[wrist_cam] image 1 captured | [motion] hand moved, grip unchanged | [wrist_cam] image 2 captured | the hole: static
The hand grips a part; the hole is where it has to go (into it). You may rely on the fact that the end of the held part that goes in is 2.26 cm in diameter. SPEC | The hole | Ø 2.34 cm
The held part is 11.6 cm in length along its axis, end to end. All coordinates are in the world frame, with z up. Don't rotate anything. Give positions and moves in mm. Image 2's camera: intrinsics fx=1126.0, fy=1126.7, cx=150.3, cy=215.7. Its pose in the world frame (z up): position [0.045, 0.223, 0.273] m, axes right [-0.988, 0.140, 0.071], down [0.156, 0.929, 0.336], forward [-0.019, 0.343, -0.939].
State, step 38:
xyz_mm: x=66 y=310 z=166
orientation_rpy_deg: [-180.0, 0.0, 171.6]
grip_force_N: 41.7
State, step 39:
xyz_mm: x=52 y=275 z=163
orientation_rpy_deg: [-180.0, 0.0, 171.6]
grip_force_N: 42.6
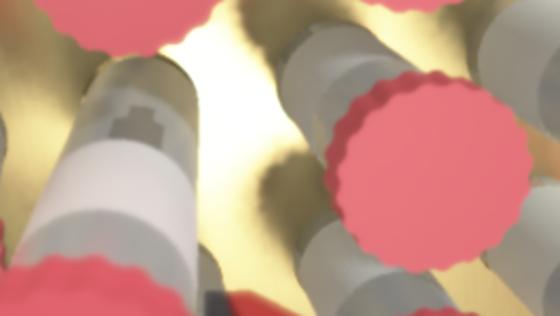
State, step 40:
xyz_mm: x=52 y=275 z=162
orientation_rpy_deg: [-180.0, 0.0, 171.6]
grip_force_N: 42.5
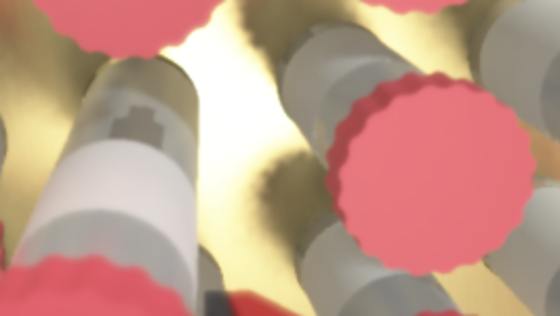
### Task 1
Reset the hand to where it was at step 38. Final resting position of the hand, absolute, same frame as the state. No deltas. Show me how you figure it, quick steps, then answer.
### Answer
Now at x=52 y=275 z=162
Move by x=14 y=35 z=4
x: 52 + 14 = 66
y: 275 + 35 = 310
z: 162 + 4 = 166
=> x=66 y=310 z=166
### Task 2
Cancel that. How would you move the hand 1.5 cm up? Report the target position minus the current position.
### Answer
x=0 y=0 z=15
